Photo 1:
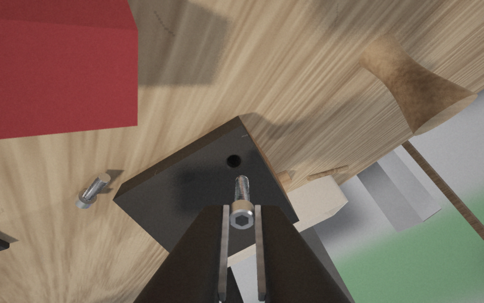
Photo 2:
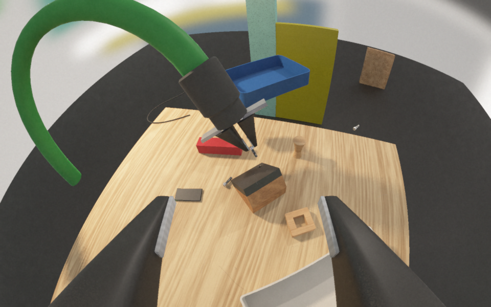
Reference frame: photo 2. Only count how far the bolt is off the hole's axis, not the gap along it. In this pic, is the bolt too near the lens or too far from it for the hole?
Too far
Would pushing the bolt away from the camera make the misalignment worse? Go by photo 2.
Yes
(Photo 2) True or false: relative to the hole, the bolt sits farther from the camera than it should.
True
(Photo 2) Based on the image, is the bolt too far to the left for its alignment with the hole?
No
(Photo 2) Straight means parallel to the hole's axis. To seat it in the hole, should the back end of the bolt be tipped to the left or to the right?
right
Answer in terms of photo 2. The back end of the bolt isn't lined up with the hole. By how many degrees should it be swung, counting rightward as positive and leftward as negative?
+7°
